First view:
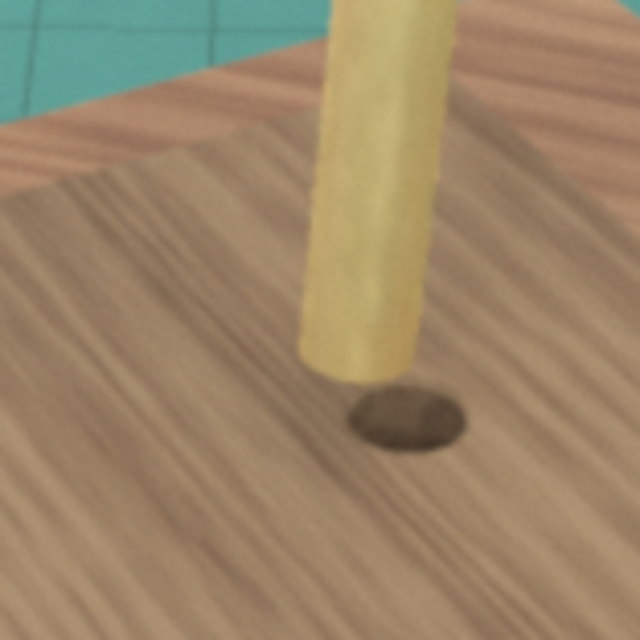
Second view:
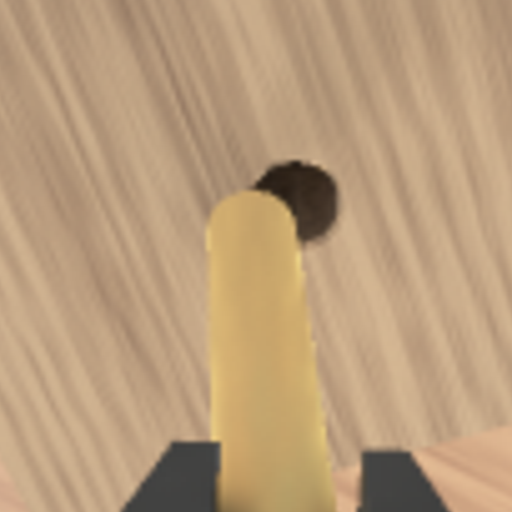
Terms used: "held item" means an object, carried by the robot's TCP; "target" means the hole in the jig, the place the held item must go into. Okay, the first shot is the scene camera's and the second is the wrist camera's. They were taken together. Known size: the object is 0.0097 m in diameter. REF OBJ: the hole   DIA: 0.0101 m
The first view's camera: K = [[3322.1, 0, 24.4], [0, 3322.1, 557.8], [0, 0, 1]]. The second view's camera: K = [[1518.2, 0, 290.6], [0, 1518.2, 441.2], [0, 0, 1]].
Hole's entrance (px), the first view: (407, 414)
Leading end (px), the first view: (357, 351)
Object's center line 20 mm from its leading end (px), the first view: (379, 140)
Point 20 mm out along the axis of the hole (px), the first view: (418, 215)
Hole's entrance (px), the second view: (295, 205)
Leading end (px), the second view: (251, 232)
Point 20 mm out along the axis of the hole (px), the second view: (293, 290)
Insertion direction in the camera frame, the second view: [0.01, -0.56, 0.83]
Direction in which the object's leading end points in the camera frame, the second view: [-0.06, -0.52, 0.85]
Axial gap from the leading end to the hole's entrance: 7 mm
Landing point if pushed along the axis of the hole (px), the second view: (253, 205)
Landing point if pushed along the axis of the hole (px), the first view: (354, 419)
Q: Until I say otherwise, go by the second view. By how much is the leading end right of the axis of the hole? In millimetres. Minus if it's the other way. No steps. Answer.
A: -5
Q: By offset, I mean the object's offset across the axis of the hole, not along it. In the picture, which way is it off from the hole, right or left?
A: left
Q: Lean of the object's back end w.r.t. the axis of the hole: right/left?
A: Right
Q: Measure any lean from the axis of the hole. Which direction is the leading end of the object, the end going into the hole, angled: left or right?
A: left
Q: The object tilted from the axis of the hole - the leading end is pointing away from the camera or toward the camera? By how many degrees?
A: 3° away
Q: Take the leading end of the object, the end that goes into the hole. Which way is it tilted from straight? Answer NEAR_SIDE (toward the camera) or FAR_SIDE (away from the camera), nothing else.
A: FAR_SIDE
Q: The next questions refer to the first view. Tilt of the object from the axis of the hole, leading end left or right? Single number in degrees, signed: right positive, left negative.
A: -3
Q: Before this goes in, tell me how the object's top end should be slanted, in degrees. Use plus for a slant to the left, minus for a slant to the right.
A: +3°
